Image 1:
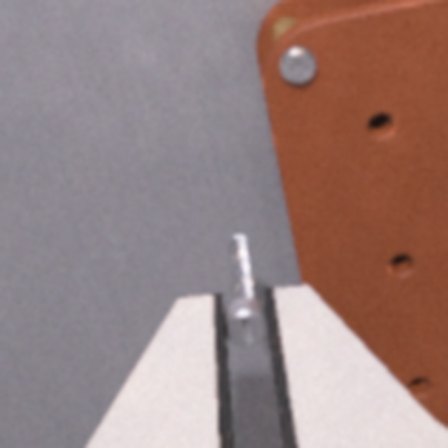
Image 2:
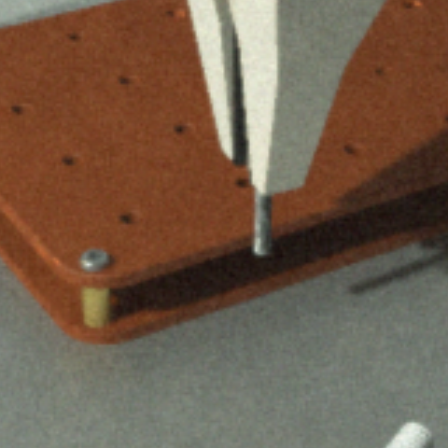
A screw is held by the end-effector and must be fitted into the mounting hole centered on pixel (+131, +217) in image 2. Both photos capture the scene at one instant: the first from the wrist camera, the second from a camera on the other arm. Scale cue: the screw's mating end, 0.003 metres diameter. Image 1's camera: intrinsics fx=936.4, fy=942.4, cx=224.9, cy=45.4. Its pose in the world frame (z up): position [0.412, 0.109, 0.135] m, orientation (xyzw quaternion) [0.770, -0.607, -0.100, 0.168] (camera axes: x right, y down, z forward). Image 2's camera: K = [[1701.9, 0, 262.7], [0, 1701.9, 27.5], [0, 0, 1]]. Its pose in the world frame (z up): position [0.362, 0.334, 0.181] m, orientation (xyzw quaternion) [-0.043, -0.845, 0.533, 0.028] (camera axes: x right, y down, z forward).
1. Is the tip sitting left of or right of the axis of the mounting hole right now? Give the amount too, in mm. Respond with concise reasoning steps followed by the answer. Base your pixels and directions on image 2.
Tip at (263, 251), mounting hole at (131, 217)
Gap along the axis ≈ 1.4 mm
Pushed straight in, it lands at (263, 257)
Its miss has a component of 131.6 px right
Scale that way ≈ 5.54 px/mm
Offset = 131.6 / 5.54 = 23.8 mm
So: Right, 23.8 mm

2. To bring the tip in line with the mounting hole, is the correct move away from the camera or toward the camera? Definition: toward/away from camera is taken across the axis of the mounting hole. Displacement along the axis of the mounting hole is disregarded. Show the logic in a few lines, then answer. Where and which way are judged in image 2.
Image 2: tip at (263, 251), mounting hole at (131, 217)
Image 1: tip at (238, 243), mounting hole at (381, 126)
Let g be the gap along the axis, d the offset away from image 2's camera, and s the offset to the right in image 2
s ≈ 23.8 mm
In image 2 it looks -7.0 mm out along the axis: 0.85 g + 0.53 d - 0.02 s = -7.0
In image 1 it looks -26.6 mm across the axis (right is positive): 0.74 d - 0.67 s = -26.6
Solving: g = 1.3 mm, d = -14.4 mm
So: Away
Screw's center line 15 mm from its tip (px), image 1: (244, 306)
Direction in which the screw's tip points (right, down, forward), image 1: [-0.04, -0.38, 0.92]
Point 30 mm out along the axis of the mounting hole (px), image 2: (125, 72)
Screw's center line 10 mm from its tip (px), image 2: (263, 202)
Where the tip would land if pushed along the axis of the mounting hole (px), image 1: (237, 237)

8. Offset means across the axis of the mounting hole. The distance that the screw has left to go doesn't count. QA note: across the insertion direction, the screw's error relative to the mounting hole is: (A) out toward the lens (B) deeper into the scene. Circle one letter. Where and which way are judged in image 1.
B

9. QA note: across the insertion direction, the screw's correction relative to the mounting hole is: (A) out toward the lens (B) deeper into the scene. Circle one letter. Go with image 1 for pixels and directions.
A
